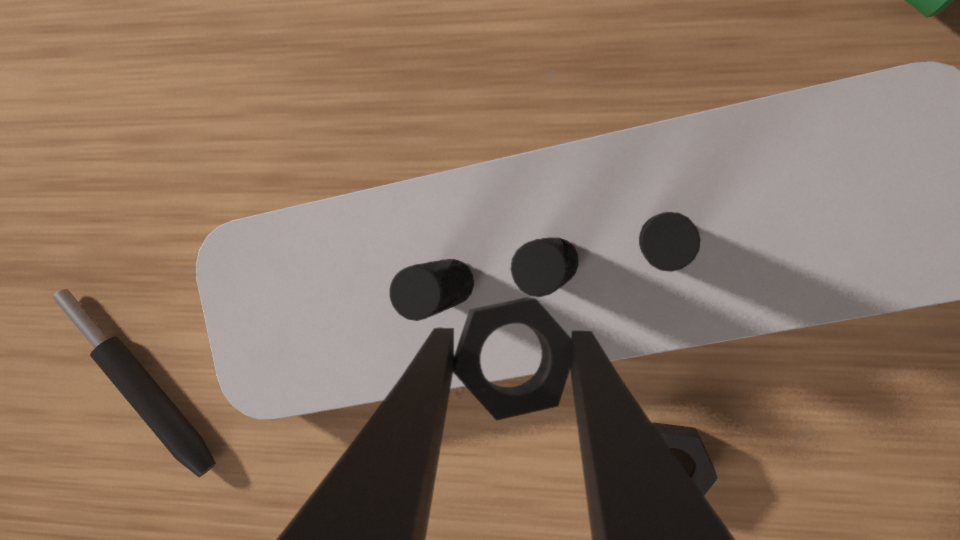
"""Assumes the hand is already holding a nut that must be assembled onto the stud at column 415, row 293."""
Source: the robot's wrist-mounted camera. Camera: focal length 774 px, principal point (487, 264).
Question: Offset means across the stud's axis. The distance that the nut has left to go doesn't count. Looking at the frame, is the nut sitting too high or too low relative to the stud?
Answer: Too low
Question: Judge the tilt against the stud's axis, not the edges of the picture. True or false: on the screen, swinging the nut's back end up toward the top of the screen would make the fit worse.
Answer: True
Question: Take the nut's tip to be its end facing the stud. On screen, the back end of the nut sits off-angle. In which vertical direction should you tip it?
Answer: Down
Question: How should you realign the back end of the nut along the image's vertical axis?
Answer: Tilt it down
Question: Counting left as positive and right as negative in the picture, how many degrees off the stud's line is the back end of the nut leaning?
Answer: -17°
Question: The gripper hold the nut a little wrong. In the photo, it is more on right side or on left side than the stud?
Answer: Right side
